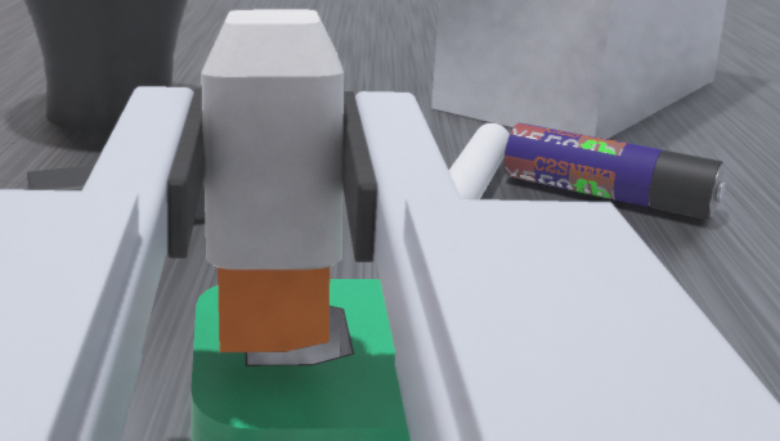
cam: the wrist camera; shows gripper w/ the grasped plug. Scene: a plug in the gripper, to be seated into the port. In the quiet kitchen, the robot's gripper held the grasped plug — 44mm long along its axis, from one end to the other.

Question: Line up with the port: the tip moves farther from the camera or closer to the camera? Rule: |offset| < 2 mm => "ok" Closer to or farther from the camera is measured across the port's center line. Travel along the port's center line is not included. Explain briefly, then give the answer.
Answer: Tip at (275, 323), port at (296, 330)
Gap along the axis ≈ 6.5 mm
Pushed straight in, it lands at (274, 363)
Its miss has a component of 33.3 px closer to the camera
Scale that way ≈ 3.43 px/mm
Offset = 33.3 / 3.43 = 9.7 mm
Answer: farther
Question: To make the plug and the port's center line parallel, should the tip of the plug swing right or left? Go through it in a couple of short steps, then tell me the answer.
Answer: Tip at (275, 323)
30 mm back along its center line: (273, 118)
If it were straight, that would be at (280, 123)
The difference has a component of 7.1 px left
At about 7.43 px/mm, that's 7.1 / 7.43 = 1.0 mm
Its tail end leans asin(1.0 / 30) = 2° that way, so its tip points right
Answer: left
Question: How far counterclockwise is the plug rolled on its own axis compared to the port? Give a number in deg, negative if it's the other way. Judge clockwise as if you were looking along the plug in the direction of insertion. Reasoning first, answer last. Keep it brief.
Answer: Across its tip, its midline runs from (223, 323) to (327, 323)
Matched to the port, that would run from (223, 325) to (327, 322)
So it's rolled about 3° clockwise
Answer: -3
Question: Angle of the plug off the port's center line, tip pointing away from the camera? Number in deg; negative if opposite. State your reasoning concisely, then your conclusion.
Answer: If it were straight, the plug would be seen about 61° from end-on
It's seen about 66° from end-on
Its tail end leans 66 - 61 = 5° farther from the camera, so its tip points closer to the camera
Answer: -5
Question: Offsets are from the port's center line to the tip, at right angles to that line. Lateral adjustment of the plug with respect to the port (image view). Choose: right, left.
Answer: Right
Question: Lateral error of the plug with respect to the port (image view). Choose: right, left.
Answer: Left
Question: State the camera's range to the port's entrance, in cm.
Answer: 15.7 cm
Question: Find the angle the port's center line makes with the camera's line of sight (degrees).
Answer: 61
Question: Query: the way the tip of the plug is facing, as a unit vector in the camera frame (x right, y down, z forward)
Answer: [0.01, 0.97, 0.23]
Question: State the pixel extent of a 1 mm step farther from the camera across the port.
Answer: 3.2
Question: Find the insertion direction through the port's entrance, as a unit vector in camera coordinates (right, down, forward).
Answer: [-0.02, 0.95, 0.31]
